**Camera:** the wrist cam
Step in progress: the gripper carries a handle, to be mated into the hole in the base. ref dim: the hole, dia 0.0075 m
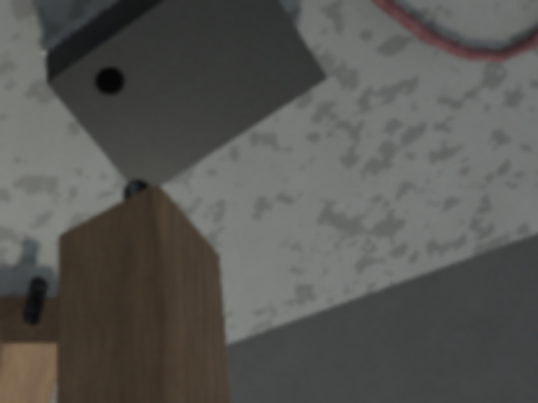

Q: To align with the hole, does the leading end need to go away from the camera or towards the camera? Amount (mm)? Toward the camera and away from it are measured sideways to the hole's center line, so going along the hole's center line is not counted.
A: 1.1 mm away

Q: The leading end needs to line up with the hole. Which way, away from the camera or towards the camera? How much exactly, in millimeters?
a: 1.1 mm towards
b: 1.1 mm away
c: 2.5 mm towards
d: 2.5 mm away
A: b

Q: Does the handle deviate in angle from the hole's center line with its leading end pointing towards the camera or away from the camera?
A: Towards

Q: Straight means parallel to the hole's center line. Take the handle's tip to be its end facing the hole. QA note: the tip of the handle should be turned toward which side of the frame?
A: Left

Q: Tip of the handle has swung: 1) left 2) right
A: 2

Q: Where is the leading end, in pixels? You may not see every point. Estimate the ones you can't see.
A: (137, 190)

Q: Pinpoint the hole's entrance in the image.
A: (109, 81)

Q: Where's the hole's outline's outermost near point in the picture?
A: (107, 67)

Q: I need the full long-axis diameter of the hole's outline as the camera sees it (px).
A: 30

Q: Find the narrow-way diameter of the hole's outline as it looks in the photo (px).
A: 28

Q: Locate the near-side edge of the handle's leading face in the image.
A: (135, 179)

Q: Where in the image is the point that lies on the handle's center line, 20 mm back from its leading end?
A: (140, 260)

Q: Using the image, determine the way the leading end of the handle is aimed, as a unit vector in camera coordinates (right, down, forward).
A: [0.00, -0.66, 0.75]

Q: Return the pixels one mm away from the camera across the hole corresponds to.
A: 3.7

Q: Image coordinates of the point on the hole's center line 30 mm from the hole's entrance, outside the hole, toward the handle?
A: (119, 132)

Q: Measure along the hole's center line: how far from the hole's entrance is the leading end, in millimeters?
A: 59.2 mm

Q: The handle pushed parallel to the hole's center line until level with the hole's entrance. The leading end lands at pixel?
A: (114, 76)
